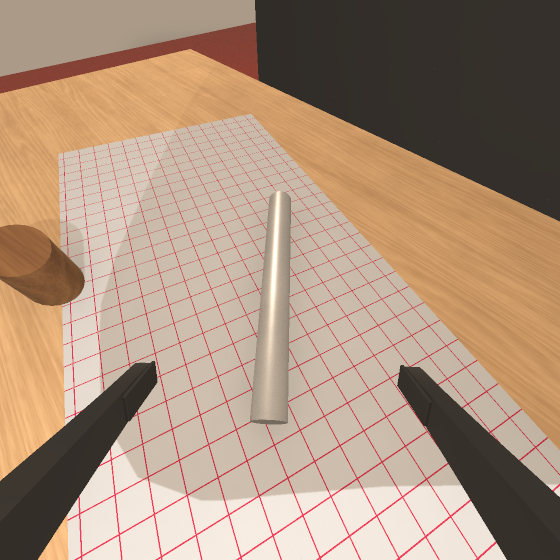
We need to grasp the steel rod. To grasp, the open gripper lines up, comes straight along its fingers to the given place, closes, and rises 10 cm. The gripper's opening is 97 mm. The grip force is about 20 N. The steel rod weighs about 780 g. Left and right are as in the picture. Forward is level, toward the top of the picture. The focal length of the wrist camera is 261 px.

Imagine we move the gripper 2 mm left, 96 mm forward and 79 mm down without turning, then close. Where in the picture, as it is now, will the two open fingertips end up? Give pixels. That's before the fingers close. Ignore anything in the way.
(218, 283) and (331, 285)

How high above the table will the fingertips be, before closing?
14 mm

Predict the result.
It's held firmly, and lifts cleanly.

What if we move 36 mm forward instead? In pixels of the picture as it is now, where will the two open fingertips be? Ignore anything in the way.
(176, 294) and (379, 297)

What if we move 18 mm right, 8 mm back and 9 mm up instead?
(191, 387) and (464, 391)

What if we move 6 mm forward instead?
(160, 356) and (394, 359)

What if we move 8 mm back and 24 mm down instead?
(171, 403) and (382, 406)
